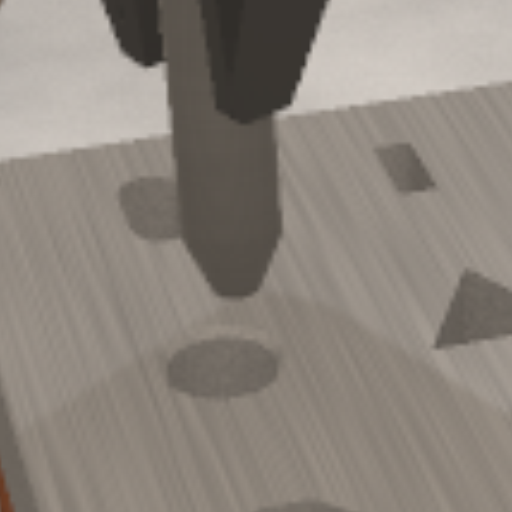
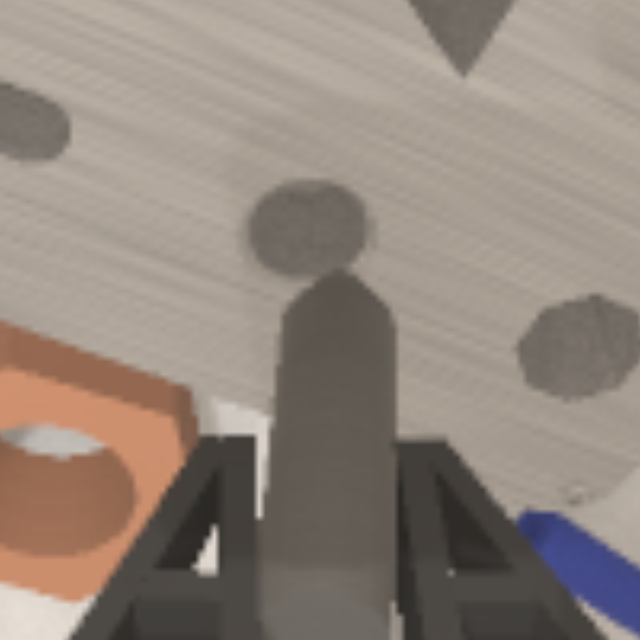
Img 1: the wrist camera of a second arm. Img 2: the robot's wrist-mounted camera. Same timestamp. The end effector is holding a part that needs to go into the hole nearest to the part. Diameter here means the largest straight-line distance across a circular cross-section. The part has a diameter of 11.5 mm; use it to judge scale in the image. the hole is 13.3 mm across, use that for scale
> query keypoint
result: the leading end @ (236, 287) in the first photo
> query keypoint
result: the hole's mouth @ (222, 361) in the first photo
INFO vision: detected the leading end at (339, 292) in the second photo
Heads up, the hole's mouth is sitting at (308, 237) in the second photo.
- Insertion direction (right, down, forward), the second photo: [0.03, -0.66, 0.75]
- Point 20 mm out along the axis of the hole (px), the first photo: (211, 215)
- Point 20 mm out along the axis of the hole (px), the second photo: (318, 353)
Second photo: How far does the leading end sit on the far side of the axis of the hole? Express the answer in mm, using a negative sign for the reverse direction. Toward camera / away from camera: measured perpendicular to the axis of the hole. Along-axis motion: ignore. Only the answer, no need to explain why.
-0.6
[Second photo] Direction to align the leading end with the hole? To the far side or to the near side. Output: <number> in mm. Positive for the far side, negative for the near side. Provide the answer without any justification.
0.6
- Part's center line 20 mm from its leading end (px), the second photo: (334, 413)
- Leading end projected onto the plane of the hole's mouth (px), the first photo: (241, 367)
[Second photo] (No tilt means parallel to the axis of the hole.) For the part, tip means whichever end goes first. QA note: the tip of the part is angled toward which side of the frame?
Right
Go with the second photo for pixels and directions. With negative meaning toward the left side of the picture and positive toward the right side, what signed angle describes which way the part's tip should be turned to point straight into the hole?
-5°
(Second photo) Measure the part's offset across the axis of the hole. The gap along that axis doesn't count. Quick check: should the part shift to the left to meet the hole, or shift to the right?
It should shift to the left.
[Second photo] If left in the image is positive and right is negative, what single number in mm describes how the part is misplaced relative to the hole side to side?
-2.7 mm
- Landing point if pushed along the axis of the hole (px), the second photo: (333, 230)
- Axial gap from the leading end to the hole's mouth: 11.1 mm
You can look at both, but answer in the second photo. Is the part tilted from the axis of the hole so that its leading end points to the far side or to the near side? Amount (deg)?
3° to the far side
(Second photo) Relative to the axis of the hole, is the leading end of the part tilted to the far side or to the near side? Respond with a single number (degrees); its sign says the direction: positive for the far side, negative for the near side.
3
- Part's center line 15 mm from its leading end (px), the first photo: (226, 168)
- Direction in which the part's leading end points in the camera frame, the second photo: [0.12, -0.62, 0.77]
